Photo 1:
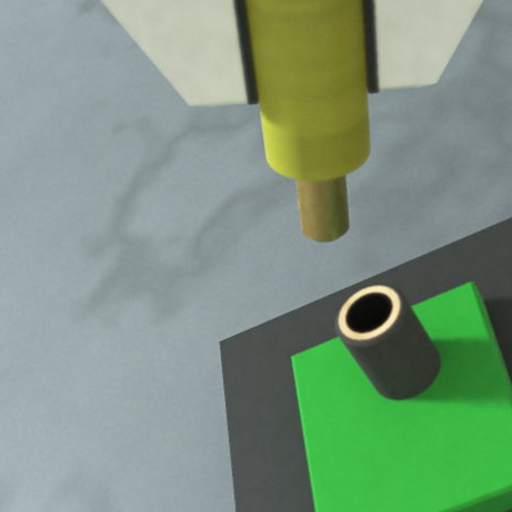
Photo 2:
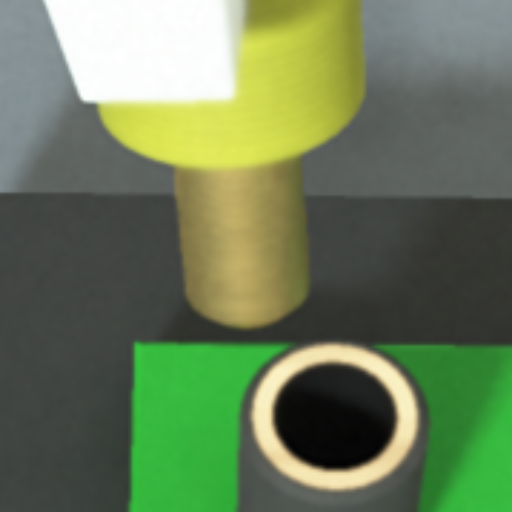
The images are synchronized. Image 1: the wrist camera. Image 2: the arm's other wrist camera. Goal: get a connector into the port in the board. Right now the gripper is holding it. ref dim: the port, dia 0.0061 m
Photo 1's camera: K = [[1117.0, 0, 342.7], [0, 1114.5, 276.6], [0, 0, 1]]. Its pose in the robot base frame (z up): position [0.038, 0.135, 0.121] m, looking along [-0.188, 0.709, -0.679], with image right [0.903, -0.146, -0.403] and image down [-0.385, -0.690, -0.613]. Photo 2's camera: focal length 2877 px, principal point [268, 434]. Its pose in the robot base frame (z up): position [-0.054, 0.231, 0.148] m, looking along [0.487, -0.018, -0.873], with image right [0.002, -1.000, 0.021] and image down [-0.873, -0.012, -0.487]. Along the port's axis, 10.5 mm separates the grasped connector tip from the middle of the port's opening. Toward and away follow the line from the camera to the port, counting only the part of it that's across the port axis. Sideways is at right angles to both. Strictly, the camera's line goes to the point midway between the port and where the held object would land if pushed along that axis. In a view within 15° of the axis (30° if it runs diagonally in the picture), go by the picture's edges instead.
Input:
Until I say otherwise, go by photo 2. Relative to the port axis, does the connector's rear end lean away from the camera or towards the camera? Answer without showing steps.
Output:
Away
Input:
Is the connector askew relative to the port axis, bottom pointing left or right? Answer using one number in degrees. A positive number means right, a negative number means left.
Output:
+6
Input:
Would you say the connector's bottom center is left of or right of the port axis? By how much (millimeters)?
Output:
4.2 mm left
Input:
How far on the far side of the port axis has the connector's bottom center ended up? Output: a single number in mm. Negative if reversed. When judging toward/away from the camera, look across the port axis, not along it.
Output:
-0.4
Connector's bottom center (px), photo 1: [325, 231]
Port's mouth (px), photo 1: [369, 312]
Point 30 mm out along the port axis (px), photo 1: [252, 134]
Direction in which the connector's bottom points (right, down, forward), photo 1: [0.06, 0.77, 0.64]
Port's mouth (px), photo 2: [334, 416]
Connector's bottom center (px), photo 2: [249, 300]
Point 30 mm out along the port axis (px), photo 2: [367, 31]
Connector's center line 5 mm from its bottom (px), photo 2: [241, 208]
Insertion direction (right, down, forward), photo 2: [-0.02, 0.49, 0.87]
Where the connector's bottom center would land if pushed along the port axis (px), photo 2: [245, 418]
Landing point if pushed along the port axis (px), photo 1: [362, 288]
